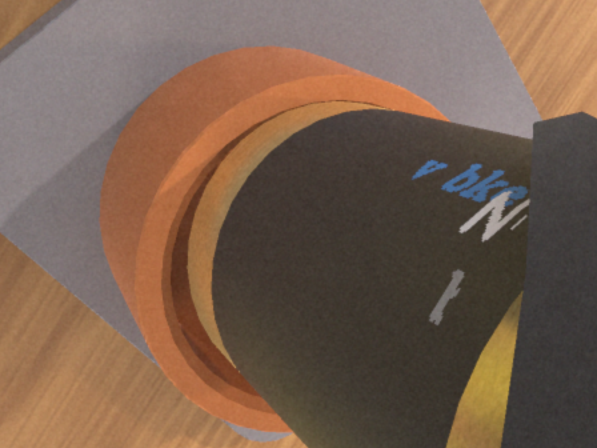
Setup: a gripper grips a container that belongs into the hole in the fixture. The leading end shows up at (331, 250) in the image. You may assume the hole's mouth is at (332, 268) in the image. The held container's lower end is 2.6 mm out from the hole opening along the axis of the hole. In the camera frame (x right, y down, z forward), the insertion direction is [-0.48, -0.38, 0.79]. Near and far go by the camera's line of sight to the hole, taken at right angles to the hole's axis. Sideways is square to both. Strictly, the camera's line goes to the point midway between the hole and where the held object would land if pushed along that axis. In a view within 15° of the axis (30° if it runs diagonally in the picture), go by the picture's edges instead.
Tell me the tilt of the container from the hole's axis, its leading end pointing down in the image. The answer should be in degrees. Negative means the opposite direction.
5

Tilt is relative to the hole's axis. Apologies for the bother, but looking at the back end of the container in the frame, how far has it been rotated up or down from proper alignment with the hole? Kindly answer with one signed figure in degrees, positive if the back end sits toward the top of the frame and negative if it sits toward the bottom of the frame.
+5°

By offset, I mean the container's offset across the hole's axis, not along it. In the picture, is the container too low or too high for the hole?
It's too high in the picture.

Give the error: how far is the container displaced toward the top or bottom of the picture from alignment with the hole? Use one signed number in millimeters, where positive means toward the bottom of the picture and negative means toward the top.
-2.5 mm

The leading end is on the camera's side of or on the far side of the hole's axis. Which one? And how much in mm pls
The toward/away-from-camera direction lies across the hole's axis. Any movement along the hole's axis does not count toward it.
Camera's side, 4.5 mm

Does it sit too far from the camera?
No.

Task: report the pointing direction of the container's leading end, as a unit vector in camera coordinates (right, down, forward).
[-0.52, -0.29, 0.81]

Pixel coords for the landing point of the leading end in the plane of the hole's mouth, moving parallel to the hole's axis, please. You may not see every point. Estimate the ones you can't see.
(325, 245)

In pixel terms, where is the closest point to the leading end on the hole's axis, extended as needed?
(337, 273)

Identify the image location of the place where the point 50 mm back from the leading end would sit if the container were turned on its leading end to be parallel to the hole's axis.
(475, 374)
